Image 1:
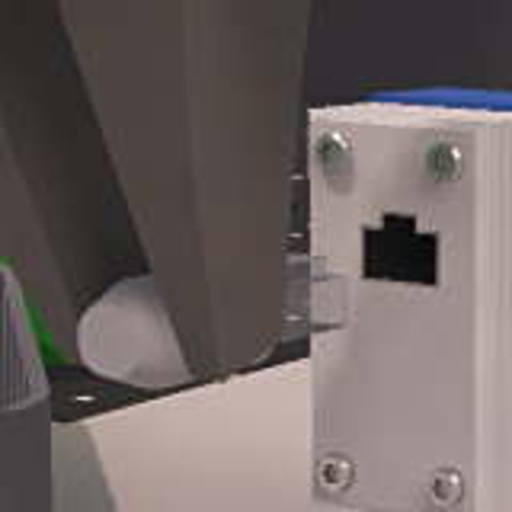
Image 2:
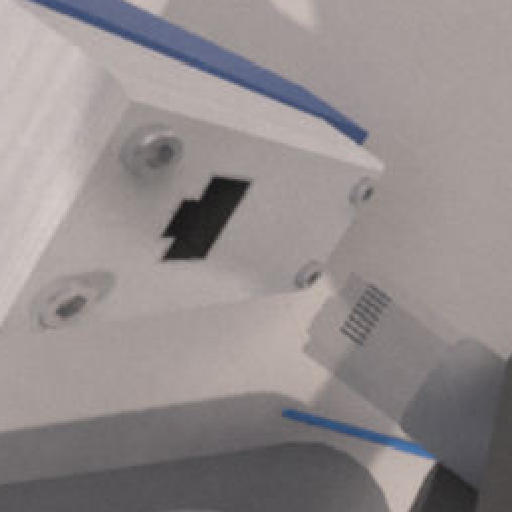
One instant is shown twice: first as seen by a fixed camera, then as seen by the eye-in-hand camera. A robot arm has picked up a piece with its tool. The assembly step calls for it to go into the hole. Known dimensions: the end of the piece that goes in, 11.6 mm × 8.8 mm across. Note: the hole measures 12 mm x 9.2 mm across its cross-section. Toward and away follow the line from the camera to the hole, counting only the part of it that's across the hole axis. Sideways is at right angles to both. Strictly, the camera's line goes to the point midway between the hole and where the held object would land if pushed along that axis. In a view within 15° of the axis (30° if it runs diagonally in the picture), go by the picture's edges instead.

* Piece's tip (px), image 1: (312, 296)
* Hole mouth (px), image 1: (399, 256)
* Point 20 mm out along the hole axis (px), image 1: (307, 275)
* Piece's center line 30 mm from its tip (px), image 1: (153, 331)
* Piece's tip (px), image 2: (339, 307)
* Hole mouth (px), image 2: (208, 219)
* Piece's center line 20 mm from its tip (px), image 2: (467, 404)
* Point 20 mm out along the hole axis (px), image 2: (333, 314)
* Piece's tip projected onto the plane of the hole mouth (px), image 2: (224, 220)
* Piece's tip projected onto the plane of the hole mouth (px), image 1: (399, 277)
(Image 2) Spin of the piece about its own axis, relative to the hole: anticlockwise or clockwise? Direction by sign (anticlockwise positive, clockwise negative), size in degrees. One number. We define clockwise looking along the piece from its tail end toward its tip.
0
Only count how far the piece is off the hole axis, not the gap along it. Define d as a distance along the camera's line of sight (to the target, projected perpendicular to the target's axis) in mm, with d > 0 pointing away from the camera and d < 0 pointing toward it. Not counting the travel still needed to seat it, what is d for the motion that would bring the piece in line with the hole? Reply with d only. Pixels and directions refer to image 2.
-2.8
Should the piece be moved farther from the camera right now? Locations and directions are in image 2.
No
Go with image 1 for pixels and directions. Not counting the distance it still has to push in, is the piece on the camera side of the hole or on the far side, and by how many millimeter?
On the far side, 0.8 mm.
